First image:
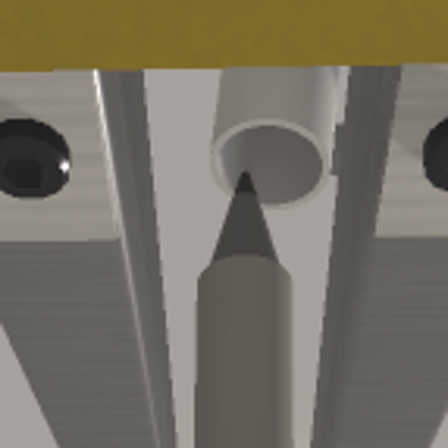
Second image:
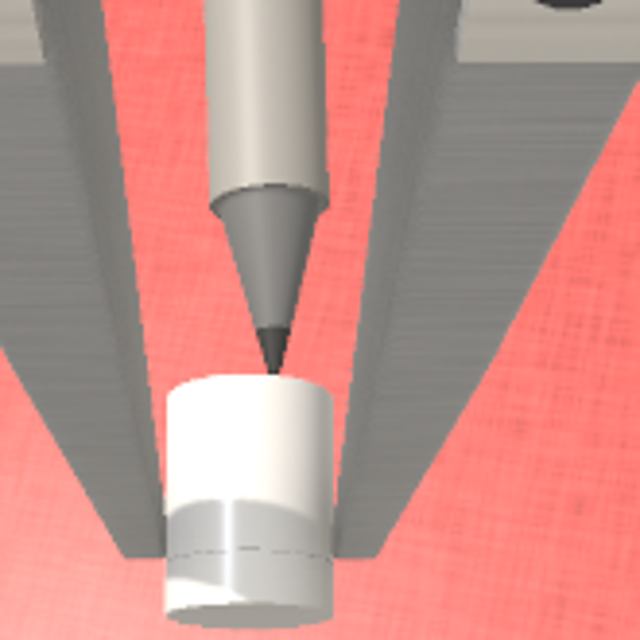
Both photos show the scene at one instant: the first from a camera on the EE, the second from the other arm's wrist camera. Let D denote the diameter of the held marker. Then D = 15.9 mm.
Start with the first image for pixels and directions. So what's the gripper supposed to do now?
Tilt the held marker's tail end 5° left, pivoting on its leading end. Move the held marker 4.1 mm right and 3.0 mm to the far side. Then push it straight in.
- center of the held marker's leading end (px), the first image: (245, 174)
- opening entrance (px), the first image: (269, 166)
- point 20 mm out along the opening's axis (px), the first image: (259, 262)
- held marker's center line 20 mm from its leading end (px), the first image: (244, 275)
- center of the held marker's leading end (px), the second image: (274, 373)
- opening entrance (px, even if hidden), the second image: (249, 400)
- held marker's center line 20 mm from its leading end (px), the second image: (270, 221)
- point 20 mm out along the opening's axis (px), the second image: (250, 250)
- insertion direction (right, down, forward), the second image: [0.00, 0.99, -0.13]
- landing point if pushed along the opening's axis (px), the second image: (274, 410)
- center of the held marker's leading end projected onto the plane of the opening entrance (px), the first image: (247, 151)
